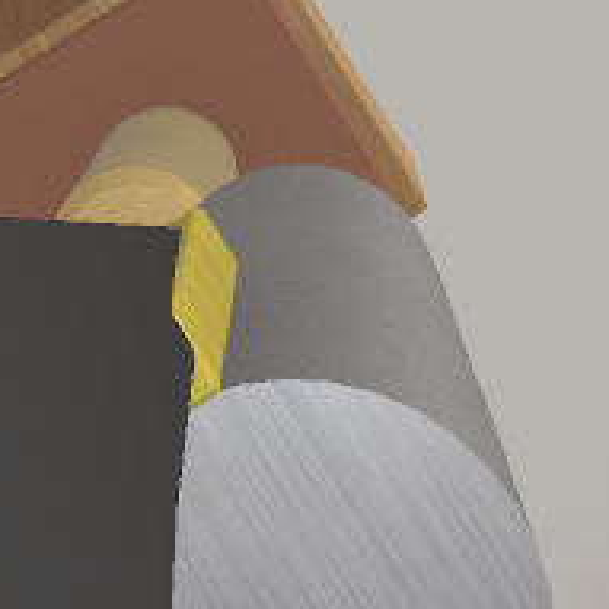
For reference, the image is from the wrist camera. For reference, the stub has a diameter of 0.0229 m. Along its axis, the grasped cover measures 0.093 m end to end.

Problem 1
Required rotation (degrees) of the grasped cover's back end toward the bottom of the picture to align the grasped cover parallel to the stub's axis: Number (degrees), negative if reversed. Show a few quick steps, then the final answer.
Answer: Leading end at (298, 304)
50 mm back along its center line: (296, 437)
If it were straight, that would be at (297, 449)
The difference has a component of 12.3 px toward the top of the picture
At about 11.31 px/mm, that's 12.3 / 11.31 = 1.1 mm
Its back end leans asin(1.1 / 50) = 1° that way, so its leading end points toward the bottom of the picture
So: 1

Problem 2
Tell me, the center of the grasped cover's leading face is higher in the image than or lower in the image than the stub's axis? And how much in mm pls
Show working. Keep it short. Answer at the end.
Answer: Leading end at (298, 304), stub at (134, 257)
Gap along the axis ≈ 24.2 mm
Pushed straight on, it lands at (298, 256)
Its miss has a component of 0.3 px toward the top of the picture
Scale that way ≈ 7.7 px/mm
Offset = 0.3 / 7.7 = 0.0 mm
So: 0.0 mm

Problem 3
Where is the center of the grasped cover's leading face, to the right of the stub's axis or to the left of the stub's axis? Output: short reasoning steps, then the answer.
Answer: Leading end at (298, 304), stub at (134, 257)
Gap along the axis ≈ 24.2 mm
Pushed straight on, it lands at (298, 256)
Its miss has a component of 164.4 px right
Scale that way ≈ 7.73 px/mm
Offset = 164.4 / 7.73 = 21.3 mm
So: right
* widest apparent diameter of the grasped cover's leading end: 283 px
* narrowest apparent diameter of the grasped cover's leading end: 280 px
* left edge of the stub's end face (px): (61, 257)
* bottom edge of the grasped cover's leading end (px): (298, 446)
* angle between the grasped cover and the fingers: 1°
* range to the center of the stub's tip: 23.9 cm
